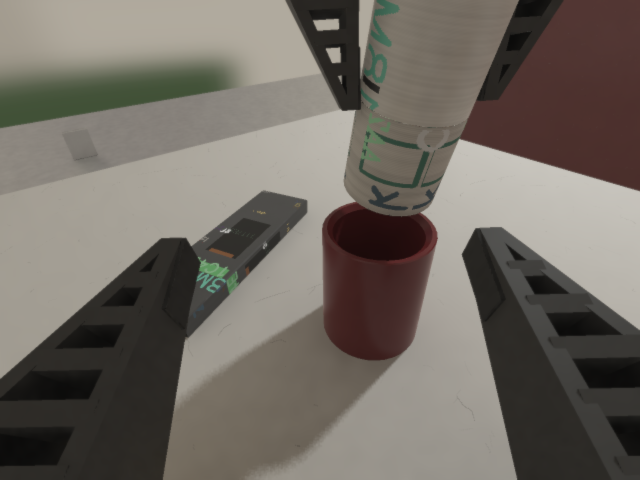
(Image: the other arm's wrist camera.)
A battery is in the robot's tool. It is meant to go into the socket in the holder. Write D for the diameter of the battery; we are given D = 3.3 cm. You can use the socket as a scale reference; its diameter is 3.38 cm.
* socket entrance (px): (378, 227)
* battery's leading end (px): (388, 186)
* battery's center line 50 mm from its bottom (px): (433, 31)
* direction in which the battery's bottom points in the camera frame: [-0.09, 0.69, 0.72]
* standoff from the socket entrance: 12 mm
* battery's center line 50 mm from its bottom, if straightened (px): (406, 23)
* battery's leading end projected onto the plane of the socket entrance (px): (385, 214)

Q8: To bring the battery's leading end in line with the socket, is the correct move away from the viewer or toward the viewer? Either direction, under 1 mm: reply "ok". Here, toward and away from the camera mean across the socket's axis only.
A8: toward

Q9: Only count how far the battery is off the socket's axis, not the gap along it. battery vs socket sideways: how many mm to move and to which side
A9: 2 mm, left

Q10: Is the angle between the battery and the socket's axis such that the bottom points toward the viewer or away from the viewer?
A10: away
